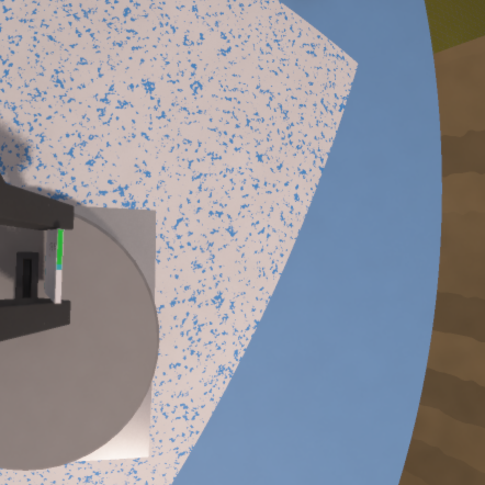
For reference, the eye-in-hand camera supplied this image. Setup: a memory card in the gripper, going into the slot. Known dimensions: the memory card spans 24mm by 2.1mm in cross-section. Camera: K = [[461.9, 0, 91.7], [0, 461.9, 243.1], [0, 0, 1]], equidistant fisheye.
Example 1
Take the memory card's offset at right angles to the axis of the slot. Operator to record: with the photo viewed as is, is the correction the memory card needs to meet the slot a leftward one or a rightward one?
Leftward
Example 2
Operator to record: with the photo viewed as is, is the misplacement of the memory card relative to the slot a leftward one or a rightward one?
Rightward
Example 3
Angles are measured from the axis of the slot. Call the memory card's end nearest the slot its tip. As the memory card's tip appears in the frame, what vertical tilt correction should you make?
Tip tilted down
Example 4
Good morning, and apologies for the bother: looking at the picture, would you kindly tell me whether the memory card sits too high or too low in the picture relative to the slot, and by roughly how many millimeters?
Too high, by 11 mm
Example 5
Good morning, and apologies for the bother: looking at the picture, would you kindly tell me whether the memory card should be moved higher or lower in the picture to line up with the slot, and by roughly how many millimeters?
Lower, by 11 mm
